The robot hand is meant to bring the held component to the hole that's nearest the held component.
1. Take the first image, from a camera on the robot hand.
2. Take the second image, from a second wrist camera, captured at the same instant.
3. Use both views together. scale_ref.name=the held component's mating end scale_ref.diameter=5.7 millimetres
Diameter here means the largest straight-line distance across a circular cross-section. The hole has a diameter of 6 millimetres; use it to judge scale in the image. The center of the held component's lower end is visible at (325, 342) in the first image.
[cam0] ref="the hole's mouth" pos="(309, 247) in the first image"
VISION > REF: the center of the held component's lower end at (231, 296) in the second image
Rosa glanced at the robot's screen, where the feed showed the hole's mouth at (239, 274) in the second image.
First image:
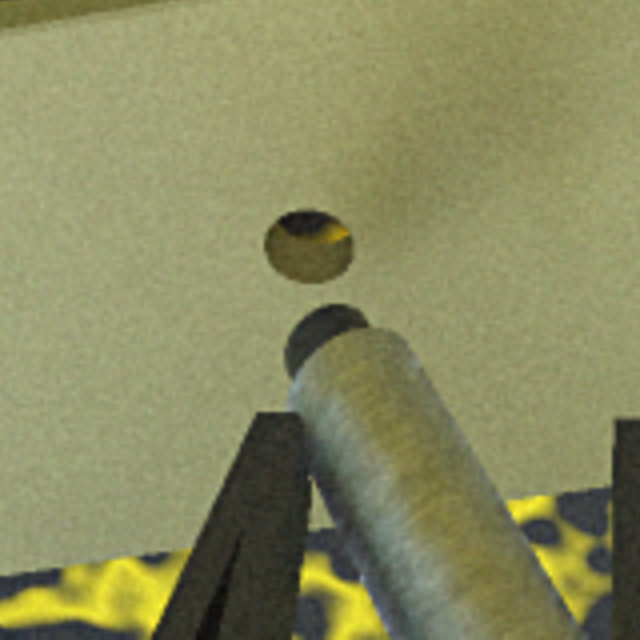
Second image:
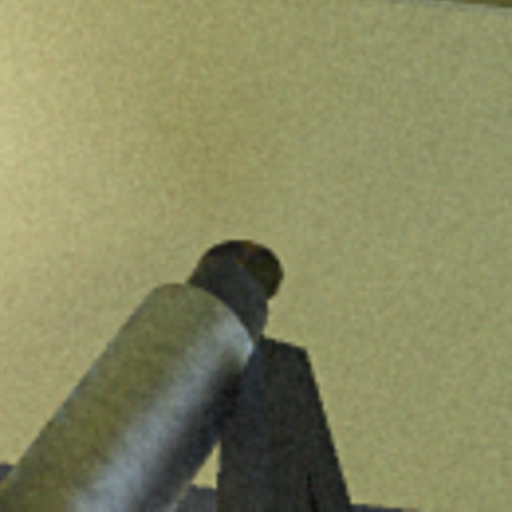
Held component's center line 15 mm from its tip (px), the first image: (415, 507)
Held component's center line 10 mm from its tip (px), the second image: (156, 402)
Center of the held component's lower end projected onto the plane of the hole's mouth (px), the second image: (231, 236)
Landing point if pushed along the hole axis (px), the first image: (335, 283)
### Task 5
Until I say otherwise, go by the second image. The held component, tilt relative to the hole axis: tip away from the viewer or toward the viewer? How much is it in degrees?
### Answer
6° away
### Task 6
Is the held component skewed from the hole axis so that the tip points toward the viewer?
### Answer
No
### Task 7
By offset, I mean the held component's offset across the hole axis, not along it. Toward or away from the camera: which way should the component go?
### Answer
Away from the camera
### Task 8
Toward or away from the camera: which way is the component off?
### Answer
Toward the camera
